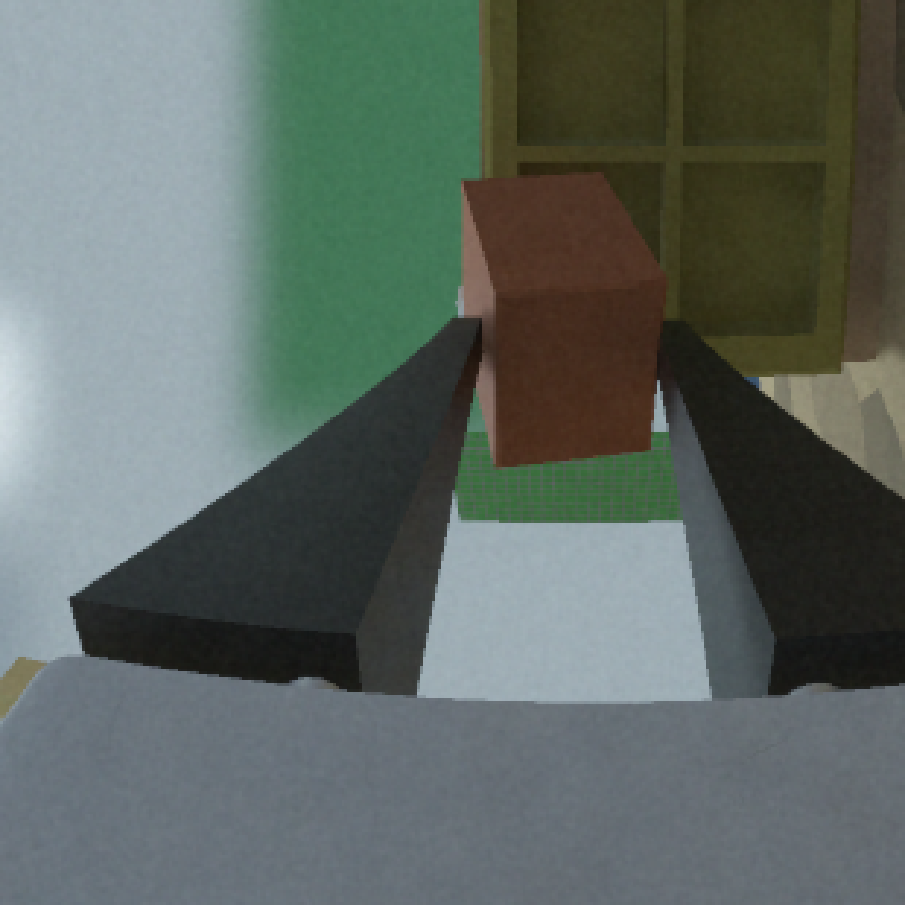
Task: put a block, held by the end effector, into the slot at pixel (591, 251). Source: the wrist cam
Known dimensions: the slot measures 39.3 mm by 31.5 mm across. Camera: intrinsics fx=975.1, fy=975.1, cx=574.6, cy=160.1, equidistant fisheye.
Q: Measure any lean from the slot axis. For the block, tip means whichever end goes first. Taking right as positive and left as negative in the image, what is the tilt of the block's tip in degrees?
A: -12.5°
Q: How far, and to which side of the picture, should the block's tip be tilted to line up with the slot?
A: 12.5° to the right
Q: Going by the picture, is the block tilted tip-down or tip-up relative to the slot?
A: tip-up
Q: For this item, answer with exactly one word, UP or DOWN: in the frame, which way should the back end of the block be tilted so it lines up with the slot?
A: UP
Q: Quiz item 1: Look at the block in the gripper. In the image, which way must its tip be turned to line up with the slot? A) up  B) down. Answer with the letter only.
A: B
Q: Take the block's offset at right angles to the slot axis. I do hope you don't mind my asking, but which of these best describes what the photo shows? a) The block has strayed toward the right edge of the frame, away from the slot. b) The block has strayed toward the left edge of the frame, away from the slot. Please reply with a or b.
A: b
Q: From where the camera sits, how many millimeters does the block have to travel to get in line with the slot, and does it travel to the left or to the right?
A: 12.5 mm, to the right
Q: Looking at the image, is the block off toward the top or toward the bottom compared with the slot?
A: It's off toward the top of the image.
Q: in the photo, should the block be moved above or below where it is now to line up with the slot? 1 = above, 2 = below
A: 2
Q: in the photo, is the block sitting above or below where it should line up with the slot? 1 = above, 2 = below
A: 1
